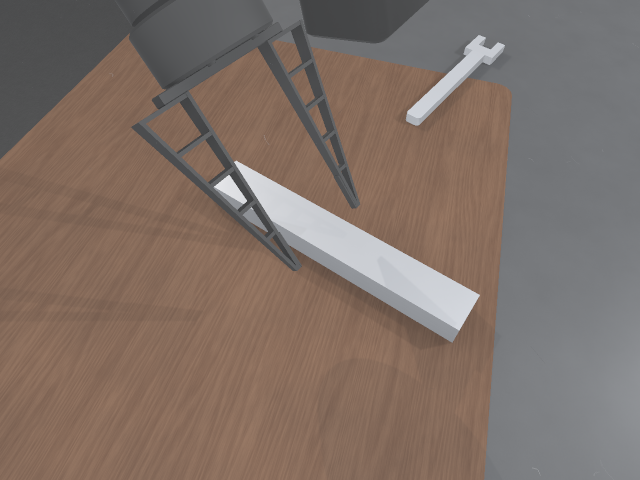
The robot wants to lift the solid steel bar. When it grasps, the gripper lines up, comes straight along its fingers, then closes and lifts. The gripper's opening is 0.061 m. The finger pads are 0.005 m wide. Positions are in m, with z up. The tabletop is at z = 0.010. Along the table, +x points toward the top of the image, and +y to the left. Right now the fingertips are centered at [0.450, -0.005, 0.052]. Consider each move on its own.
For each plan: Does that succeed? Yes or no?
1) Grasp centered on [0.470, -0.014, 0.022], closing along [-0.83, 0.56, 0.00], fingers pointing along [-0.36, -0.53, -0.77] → Yes
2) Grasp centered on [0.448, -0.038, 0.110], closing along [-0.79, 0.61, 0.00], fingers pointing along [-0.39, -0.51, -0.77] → No
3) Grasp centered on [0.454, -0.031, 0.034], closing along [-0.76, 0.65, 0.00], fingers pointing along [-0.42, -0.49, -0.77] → No
